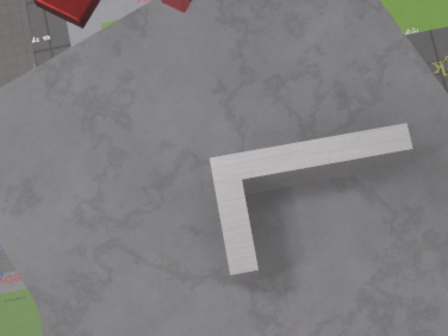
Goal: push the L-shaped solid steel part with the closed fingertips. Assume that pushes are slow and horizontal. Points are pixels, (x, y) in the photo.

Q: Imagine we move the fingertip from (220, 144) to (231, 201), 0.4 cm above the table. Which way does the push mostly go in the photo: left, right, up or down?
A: down

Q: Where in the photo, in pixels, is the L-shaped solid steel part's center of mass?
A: (287, 184)

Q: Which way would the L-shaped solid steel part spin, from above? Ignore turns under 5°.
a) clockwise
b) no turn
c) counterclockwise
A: c
